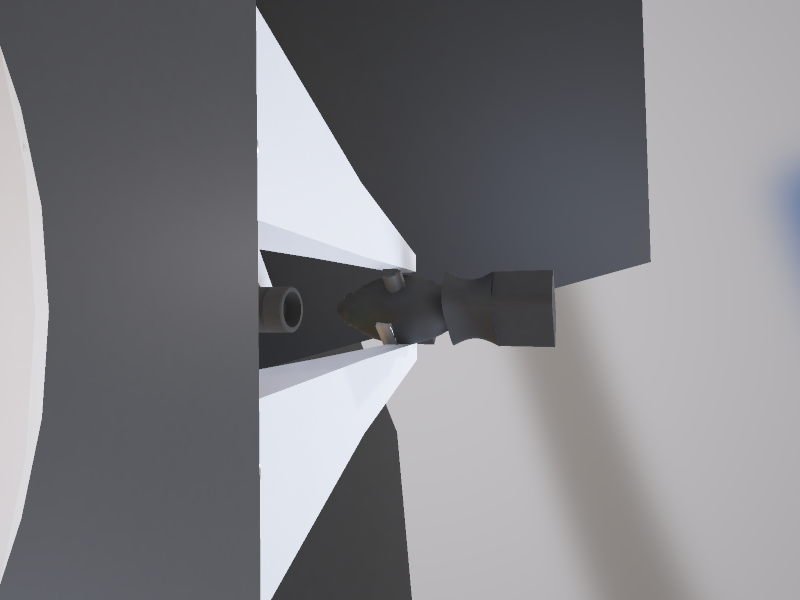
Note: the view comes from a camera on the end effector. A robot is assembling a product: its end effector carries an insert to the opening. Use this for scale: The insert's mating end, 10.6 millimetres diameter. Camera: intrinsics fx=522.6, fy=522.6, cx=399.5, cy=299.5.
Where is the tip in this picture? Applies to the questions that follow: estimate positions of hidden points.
(340, 309)
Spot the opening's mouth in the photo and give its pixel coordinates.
(292, 309)
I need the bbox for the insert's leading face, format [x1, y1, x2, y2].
[337, 301, 344, 317]
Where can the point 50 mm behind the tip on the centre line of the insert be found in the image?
(494, 309)
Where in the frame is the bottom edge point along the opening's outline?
(292, 327)
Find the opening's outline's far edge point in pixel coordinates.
(301, 309)
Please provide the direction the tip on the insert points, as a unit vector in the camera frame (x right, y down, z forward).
[-0.94, 0.01, 0.33]
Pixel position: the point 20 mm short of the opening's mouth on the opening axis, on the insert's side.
(349, 309)
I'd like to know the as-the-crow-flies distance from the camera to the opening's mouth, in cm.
17.5 cm
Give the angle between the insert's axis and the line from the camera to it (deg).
64.3°
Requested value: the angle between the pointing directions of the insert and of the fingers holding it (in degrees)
87.3°
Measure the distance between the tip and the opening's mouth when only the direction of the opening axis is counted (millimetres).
15 mm
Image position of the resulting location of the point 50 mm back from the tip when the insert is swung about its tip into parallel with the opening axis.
(495, 308)
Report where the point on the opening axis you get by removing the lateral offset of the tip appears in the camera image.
(335, 309)
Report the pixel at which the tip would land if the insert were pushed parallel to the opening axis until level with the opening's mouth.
(298, 309)
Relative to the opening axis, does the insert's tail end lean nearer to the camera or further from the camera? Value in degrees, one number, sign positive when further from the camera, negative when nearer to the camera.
-1.9
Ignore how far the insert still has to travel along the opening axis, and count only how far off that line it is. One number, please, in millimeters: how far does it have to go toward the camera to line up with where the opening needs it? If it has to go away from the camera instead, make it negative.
+4 mm
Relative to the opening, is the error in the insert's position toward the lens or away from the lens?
Away from the lens
